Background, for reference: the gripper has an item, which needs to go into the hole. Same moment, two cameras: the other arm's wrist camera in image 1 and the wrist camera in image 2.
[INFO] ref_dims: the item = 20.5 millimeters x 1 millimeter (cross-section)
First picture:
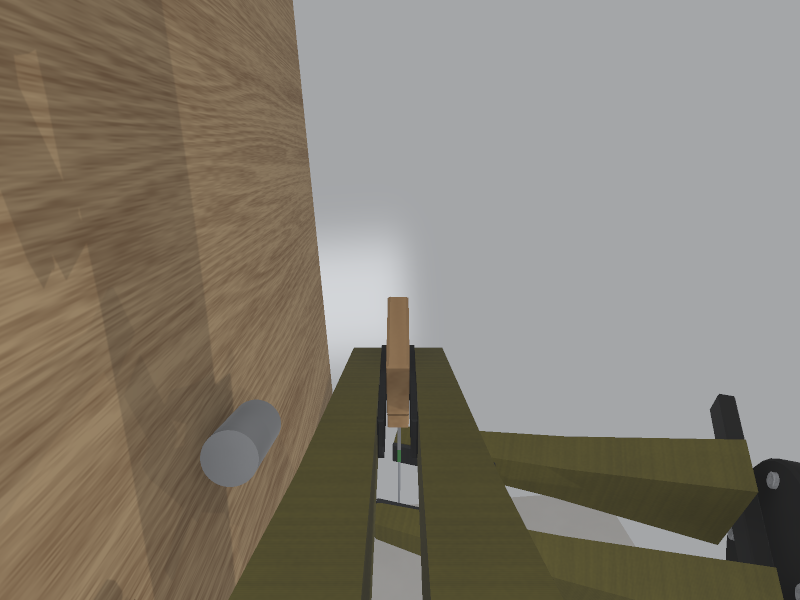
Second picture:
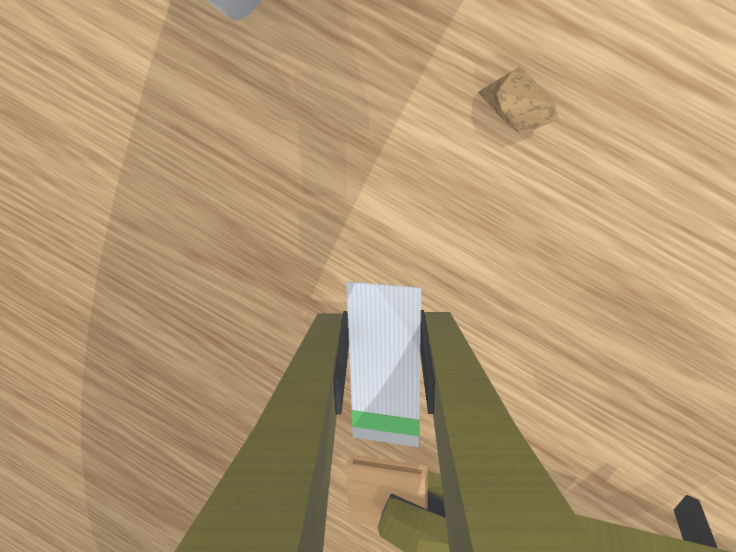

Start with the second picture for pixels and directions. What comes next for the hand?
It's lined up and straight, so push it straight in.
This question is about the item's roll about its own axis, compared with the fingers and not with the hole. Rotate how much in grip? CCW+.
+13°
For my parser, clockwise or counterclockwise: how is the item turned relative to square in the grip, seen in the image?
clockwise
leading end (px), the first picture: (399, 411)
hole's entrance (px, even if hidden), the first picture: (398, 389)
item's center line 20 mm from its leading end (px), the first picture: (399, 451)
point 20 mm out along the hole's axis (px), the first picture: (398, 432)
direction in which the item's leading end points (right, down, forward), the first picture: [0.00, -0.75, -0.67]
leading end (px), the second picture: (385, 441)
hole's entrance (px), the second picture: (386, 465)
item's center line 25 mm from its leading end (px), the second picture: (384, 371)
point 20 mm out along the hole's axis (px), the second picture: (385, 413)
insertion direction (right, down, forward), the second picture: [0.04, 0.92, 0.39]
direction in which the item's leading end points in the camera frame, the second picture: [0.03, 0.92, 0.39]
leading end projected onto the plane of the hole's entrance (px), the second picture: (386, 466)
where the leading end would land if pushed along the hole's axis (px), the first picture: (399, 389)
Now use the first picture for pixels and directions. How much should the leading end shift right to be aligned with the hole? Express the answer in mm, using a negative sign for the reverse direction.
-0.3
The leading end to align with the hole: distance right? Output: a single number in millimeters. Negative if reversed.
-0.3
